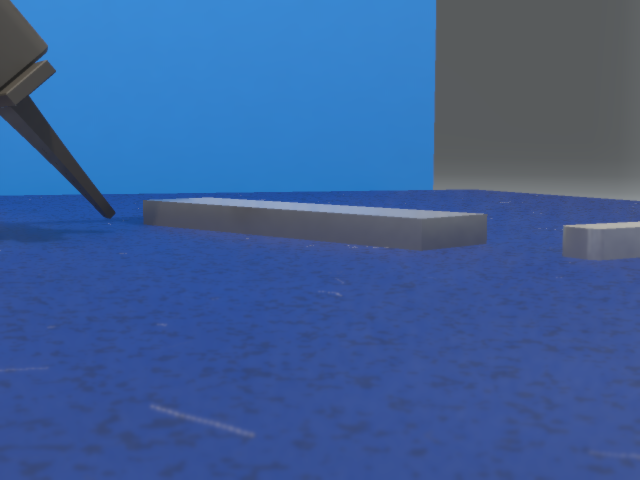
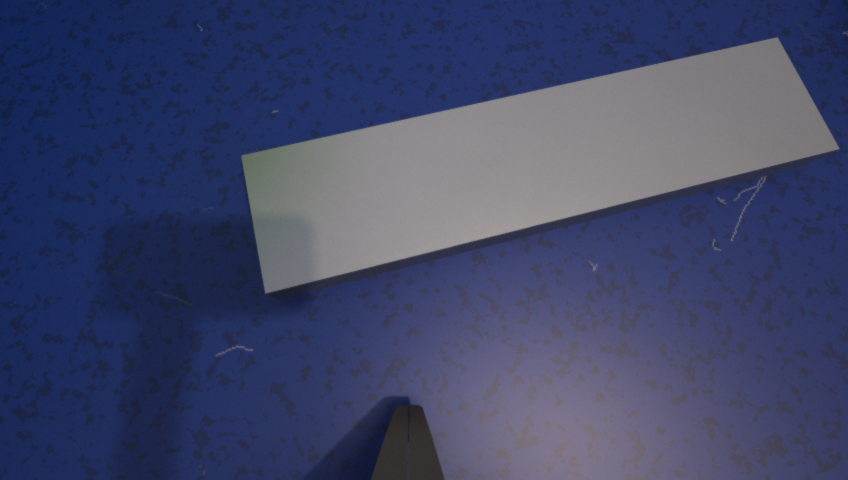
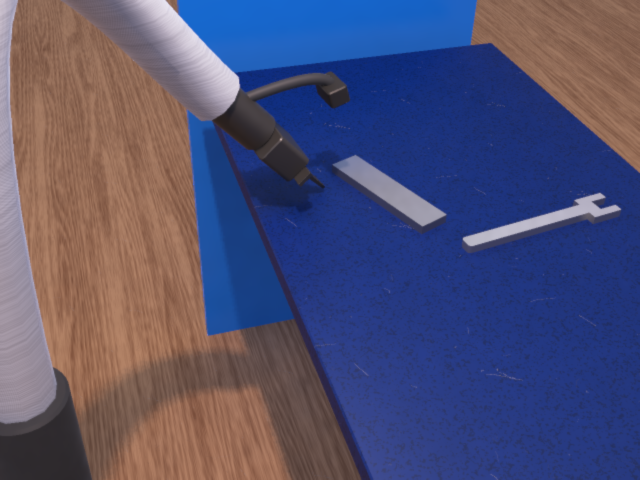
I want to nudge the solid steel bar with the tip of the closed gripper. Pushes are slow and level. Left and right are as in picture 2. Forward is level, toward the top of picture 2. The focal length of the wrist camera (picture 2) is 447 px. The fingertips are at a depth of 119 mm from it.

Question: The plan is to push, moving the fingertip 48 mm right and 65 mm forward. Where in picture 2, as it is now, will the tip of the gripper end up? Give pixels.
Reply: [566, 184]

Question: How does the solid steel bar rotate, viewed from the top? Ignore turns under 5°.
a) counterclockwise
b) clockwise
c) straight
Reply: c

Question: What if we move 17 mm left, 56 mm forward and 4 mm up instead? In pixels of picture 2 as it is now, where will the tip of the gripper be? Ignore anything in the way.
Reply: [352, 207]
